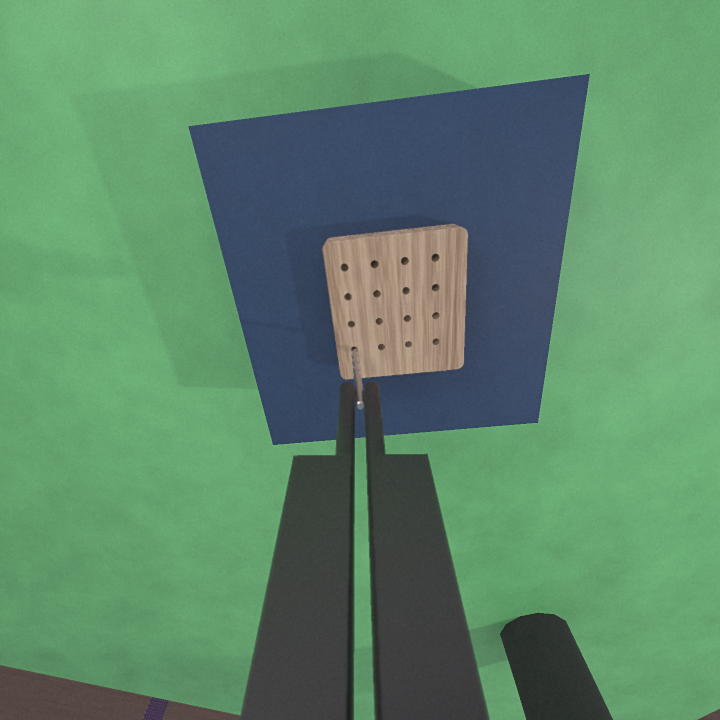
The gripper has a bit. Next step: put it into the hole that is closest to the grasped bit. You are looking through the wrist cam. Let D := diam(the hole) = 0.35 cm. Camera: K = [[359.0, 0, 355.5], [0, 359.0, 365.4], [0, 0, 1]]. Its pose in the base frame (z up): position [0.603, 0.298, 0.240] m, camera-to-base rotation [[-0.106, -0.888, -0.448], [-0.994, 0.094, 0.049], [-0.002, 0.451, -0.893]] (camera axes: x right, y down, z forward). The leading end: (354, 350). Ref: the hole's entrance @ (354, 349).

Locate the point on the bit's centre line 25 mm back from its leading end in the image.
(357, 373)
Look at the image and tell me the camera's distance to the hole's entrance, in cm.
17.4 cm
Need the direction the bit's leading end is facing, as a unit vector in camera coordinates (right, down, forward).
[-0.05, -0.43, 0.90]
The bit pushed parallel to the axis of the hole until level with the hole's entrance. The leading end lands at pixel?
(354, 349)
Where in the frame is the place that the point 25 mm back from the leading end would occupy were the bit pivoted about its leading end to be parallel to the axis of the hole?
(354, 375)
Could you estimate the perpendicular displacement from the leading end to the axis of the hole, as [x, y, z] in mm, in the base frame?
[-0.1, 0.1, 0.0]
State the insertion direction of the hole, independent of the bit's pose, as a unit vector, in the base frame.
[0.00, 0.00, -1.00]
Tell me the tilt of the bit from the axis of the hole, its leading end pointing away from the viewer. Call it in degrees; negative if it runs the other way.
1
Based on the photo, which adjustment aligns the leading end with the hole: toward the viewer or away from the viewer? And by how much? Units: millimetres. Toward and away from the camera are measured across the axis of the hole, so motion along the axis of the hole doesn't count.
0.1 mm away
